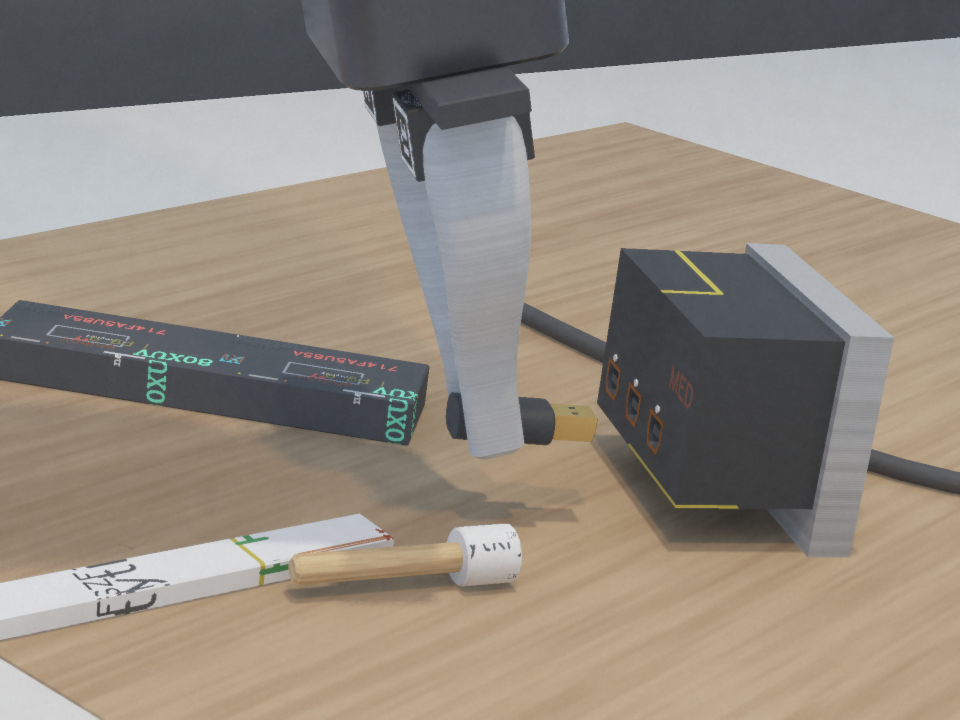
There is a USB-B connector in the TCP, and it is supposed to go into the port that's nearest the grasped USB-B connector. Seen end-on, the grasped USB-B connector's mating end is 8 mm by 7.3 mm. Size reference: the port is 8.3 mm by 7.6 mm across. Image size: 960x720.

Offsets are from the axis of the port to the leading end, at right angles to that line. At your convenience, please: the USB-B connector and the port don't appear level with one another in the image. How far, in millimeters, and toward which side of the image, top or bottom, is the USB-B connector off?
Toward the top, 2 mm
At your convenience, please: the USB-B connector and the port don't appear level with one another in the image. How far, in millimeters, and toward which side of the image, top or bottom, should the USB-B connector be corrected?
Toward the bottom, 2 mm
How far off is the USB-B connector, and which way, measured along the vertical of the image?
2 mm toward the top
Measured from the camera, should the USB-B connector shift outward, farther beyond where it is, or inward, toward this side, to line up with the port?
Outward
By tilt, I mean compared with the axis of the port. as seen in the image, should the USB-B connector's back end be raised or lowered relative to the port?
it should be lowered.
